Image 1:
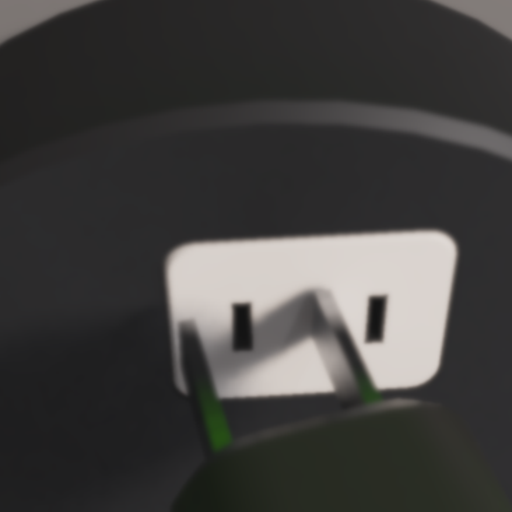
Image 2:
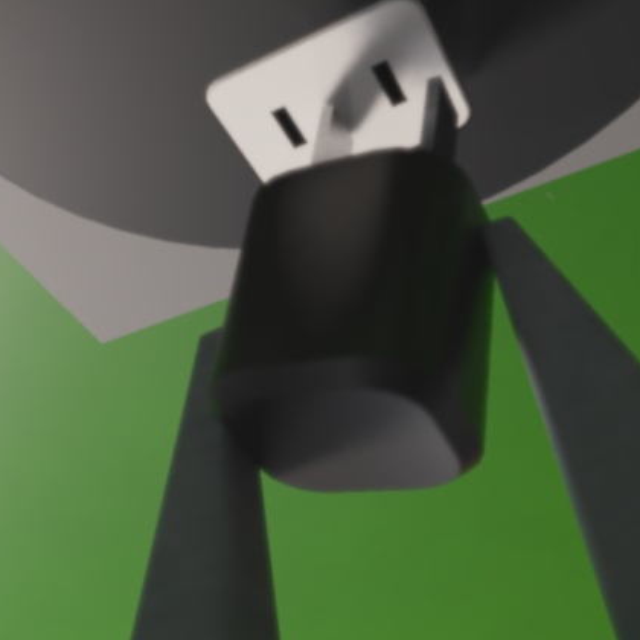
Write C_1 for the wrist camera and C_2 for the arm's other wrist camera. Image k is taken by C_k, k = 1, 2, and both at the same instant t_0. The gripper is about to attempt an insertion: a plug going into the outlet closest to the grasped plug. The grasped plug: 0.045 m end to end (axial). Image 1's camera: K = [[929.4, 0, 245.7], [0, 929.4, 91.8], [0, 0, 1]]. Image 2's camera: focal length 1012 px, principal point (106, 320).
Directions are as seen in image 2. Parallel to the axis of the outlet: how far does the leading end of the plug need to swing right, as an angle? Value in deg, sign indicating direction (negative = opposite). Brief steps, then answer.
Leading end at (389, 109)
30 mm back along its center line: (358, 313)
If it were straight, that would be at (424, 303)
The difference has a component of 66.4 px left
At about 10.44 px/mm, that's 66.4 / 10.44 = 6.4 mm
Its tail end leans asin(6.4 / 30) = 12° that way, so its leading end points right
=> -12
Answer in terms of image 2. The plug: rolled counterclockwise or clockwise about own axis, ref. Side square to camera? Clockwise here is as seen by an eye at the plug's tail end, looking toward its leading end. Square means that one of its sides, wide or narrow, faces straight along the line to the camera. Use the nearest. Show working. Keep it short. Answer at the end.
Across its leading end, its midline runs from (332, 124) to (450, 93)
Square to the camera, that would run from (328, 103) to (452, 115)
So it's rolled about 27° counterclockwise
=> counterclockwise
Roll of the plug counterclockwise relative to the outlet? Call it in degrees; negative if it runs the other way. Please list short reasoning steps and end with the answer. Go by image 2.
Across its leading end, its midline runs from (332, 124) to (450, 93)
Matched to the outlet, that would run from (333, 124) to (450, 92)
So it's rolled about 1° clockwise
=> -1
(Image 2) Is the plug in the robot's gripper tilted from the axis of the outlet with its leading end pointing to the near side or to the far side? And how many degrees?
2° to the near side
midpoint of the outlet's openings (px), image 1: (309, 323)
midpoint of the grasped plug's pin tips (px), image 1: (254, 324)
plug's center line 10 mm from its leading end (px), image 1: (287, 415)
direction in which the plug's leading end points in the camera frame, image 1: [-0.27, -0.56, 0.78]
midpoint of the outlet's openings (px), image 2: (338, 106)
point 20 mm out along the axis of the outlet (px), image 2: (353, 225)
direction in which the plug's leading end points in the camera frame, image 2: [0.26, -0.80, 0.54]
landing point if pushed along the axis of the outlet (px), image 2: (387, 100)
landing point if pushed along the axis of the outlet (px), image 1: (252, 311)
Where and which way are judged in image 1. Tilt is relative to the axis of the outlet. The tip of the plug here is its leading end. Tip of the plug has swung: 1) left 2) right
1
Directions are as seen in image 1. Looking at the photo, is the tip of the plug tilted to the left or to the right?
To the left.
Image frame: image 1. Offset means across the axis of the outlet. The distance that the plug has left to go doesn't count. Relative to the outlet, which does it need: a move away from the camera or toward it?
away
